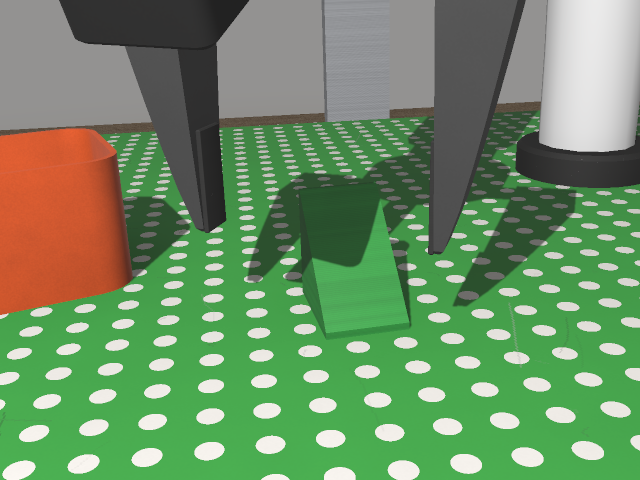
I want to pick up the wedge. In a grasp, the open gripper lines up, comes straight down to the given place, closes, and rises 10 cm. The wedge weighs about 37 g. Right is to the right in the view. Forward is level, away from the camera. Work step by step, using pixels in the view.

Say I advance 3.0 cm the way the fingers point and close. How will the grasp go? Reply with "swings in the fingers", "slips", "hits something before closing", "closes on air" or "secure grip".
Open fingertips: (223, 296) and (430, 323)
Their height above the table: 1.0 cm
Way in: clear.
The fingers overlap it by 0.8 cm from their tips.
They meet a corner or a slope.
That's too steep for friction to hold.
Answer: slips
